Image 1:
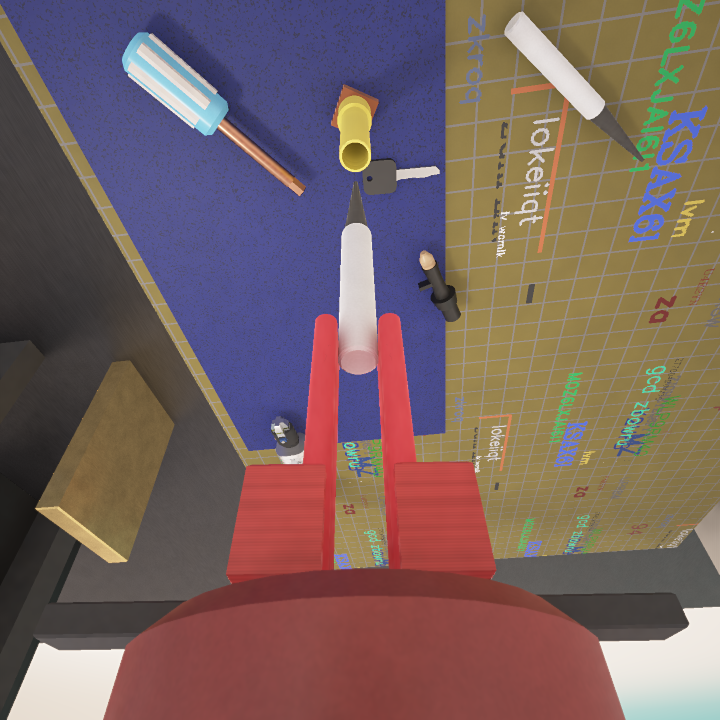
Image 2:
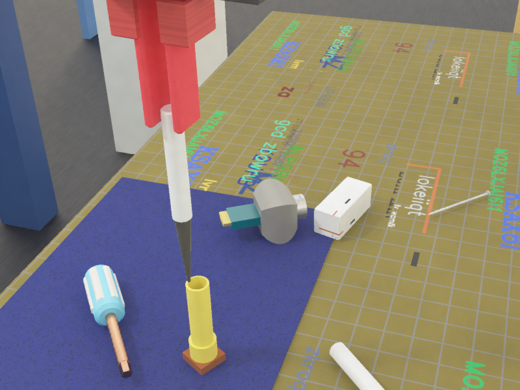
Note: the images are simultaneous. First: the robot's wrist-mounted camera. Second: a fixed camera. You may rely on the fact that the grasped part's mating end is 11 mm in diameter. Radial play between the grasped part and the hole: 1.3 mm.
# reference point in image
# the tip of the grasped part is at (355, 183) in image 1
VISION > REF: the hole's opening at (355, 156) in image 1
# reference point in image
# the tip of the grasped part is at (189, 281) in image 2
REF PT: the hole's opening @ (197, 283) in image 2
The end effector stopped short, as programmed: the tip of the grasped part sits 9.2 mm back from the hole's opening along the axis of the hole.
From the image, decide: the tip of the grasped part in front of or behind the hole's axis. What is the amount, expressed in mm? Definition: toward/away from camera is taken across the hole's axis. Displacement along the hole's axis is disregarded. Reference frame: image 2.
In front, 8.2 mm

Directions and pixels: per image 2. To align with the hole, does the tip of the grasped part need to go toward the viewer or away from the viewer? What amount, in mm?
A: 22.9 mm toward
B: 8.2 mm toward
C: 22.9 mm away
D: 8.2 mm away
D

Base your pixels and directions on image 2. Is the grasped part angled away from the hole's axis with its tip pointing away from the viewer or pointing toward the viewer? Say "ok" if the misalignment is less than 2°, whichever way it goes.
ok
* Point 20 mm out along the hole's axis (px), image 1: (355, 172)
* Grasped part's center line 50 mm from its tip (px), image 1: (356, 232)
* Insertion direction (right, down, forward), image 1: [-0.02, -0.71, 0.71]
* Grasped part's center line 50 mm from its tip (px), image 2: (182, 220)
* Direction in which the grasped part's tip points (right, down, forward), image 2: [0.03, 0.84, 0.55]
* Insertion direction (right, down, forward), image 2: [0.02, 0.84, 0.55]
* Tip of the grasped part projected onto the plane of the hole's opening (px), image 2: (190, 291)
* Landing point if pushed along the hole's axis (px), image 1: (355, 175)
